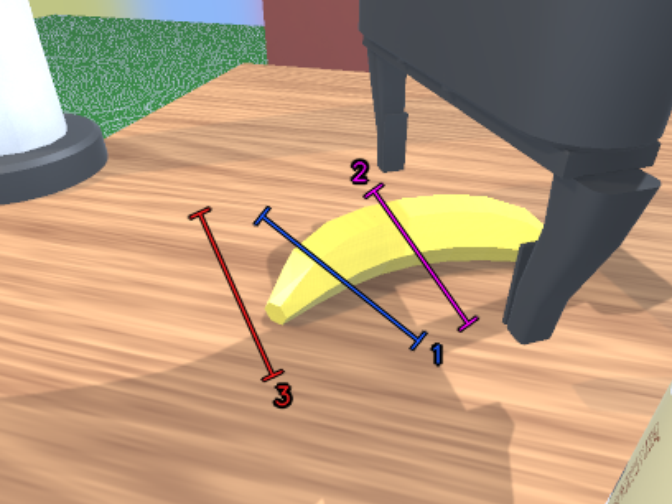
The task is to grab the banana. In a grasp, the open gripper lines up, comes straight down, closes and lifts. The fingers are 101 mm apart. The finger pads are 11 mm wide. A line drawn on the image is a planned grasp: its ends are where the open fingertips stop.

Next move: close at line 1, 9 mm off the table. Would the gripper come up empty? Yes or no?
No
